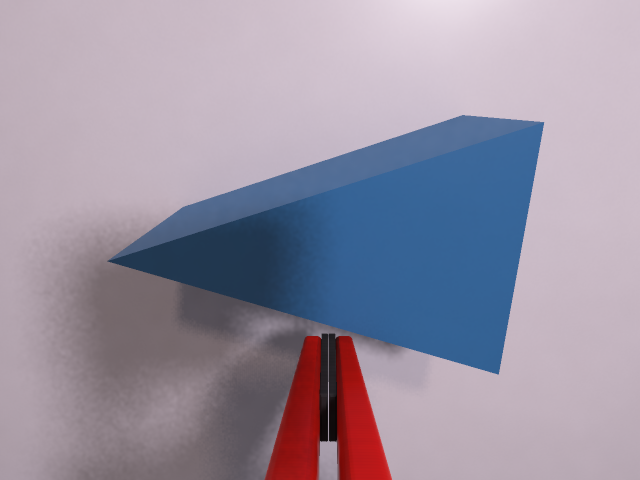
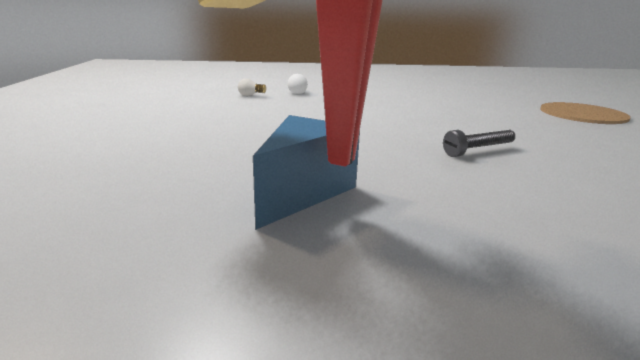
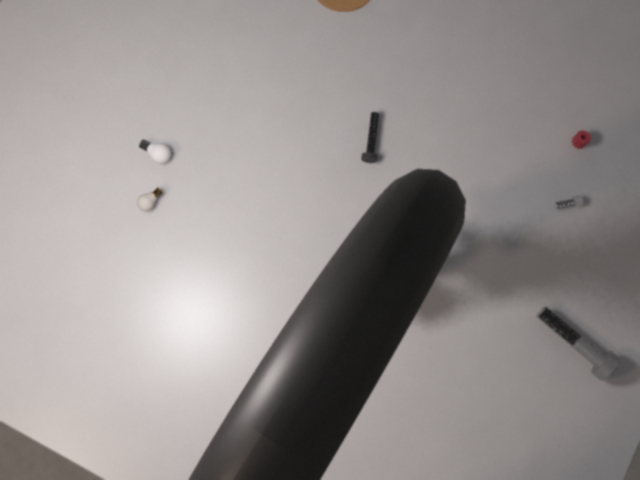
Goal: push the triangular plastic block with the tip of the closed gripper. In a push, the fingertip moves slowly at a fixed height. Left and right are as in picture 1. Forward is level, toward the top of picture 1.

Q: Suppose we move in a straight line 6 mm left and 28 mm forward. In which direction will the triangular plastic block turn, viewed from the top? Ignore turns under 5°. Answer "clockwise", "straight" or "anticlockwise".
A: clockwise

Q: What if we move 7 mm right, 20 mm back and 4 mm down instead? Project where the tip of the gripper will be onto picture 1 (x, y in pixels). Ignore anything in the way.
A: [351, 402]

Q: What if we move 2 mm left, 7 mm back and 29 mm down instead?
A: [321, 318]
